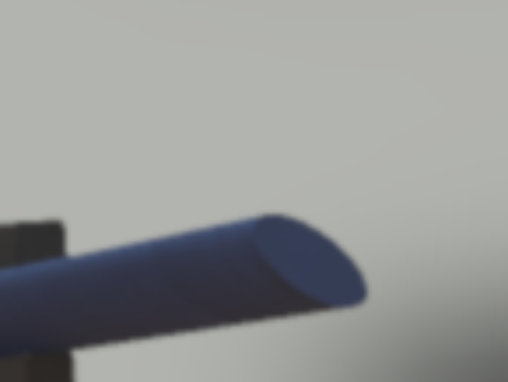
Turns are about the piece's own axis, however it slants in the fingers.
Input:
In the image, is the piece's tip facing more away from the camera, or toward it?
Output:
Toward

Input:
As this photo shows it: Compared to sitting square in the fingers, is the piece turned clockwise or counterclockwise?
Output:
Clockwise

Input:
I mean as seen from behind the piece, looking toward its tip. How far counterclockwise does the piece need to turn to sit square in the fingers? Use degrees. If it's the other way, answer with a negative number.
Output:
-30
